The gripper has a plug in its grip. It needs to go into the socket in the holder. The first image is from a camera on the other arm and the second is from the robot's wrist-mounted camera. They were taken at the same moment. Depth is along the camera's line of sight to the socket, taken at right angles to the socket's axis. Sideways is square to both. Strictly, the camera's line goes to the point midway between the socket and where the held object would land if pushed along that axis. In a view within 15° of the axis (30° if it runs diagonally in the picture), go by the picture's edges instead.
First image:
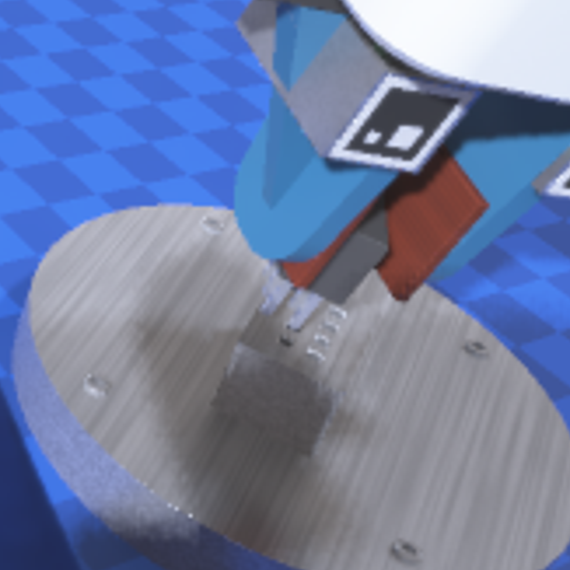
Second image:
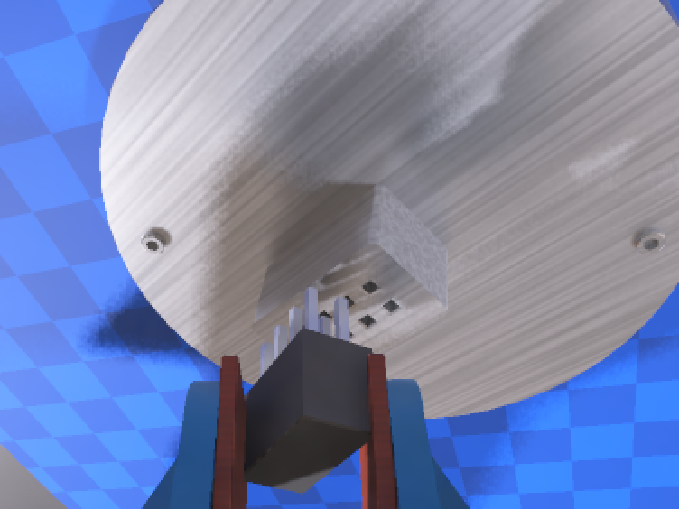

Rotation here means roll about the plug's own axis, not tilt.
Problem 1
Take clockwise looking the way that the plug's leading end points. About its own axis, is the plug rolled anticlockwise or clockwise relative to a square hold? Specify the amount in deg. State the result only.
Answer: Clockwise, 28°

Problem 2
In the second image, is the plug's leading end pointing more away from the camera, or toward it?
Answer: Away

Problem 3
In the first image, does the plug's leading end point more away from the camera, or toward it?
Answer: Away
